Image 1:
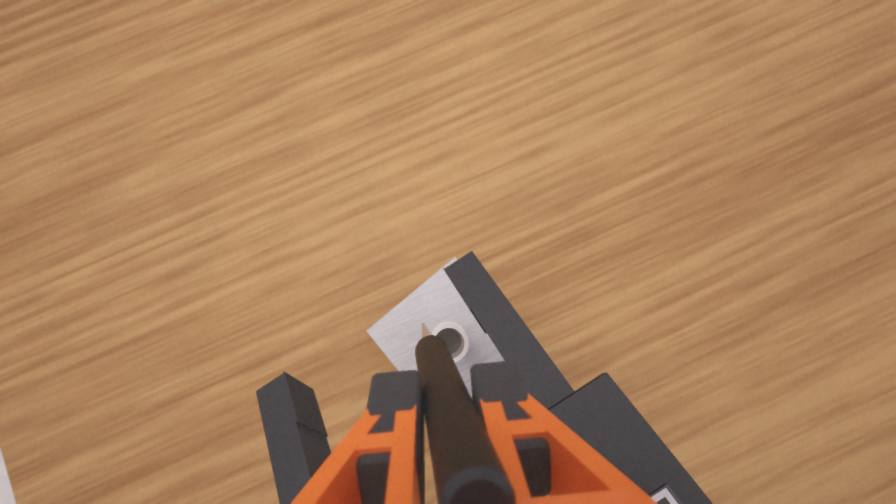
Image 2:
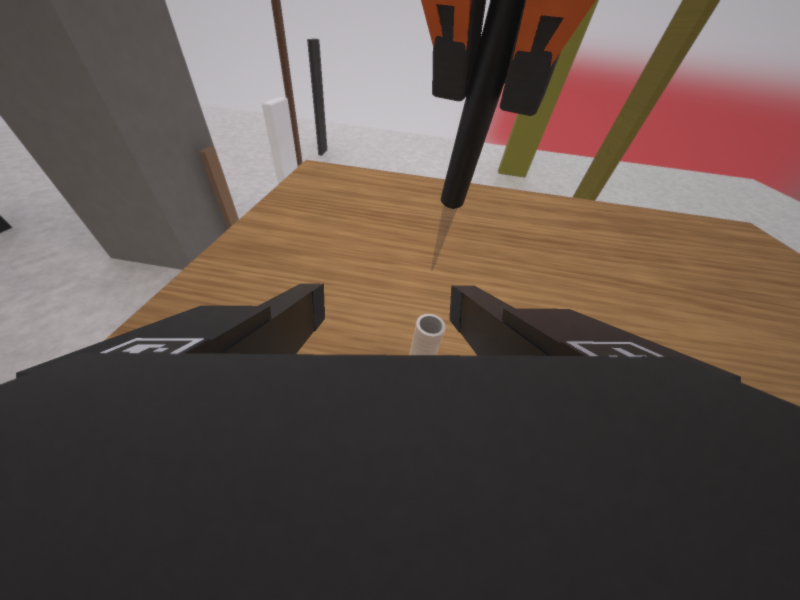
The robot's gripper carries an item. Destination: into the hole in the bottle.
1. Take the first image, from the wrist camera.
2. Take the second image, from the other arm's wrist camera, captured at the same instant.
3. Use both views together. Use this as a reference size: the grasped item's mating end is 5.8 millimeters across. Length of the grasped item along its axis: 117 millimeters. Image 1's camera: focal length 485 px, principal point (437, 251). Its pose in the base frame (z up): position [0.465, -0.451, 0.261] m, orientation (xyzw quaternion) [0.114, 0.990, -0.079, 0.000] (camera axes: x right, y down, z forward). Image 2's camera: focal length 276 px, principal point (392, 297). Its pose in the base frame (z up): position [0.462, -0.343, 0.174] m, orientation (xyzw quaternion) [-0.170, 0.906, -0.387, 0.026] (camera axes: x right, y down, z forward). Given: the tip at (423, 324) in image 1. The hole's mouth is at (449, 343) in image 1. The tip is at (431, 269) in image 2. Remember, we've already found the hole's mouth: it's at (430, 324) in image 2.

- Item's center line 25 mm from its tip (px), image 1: (427, 339)
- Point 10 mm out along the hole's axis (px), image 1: (449, 344)
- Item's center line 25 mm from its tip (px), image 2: (442, 232)
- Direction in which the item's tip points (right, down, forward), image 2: [-0.07, 0.55, 0.83]
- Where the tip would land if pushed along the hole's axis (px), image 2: (422, 309)
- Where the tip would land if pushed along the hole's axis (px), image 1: (426, 325)
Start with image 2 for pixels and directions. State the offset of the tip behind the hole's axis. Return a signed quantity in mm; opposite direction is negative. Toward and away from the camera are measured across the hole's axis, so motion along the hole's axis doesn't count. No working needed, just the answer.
+10
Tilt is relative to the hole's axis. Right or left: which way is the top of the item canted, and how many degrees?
Right, 3 degrees
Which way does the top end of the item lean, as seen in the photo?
Right
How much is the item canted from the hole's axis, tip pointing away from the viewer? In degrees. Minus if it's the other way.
+12
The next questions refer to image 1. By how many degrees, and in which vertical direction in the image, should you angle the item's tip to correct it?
11° down
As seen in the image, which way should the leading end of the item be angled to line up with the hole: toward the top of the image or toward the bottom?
bottom
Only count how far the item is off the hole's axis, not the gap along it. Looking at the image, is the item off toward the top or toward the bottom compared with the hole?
It's off toward the top of the image.
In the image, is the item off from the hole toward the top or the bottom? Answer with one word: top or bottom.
top
